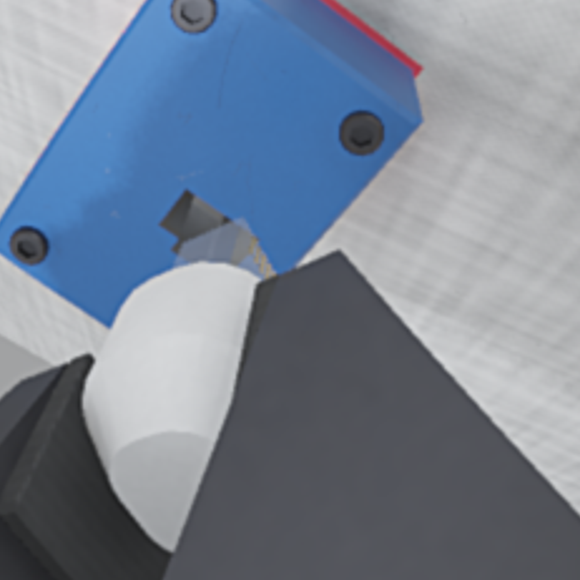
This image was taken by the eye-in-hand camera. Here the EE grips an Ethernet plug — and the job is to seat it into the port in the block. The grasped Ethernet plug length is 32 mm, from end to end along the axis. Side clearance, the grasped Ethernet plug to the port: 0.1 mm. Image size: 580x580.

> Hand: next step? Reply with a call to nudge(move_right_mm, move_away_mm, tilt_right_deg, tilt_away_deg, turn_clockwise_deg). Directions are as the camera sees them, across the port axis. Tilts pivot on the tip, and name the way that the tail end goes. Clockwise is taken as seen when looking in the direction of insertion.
nudge(-4.9, 11.6, 1, 4, -26)
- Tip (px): (242, 278)
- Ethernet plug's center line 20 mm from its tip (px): (213, 394)
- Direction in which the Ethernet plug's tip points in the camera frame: [-0.02, -0.24, 0.97]
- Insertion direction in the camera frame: [-0.02, -0.32, 0.95]
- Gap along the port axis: 27.3 mm
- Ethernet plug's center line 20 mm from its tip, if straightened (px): (214, 410)
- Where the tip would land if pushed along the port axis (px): (266, 165)
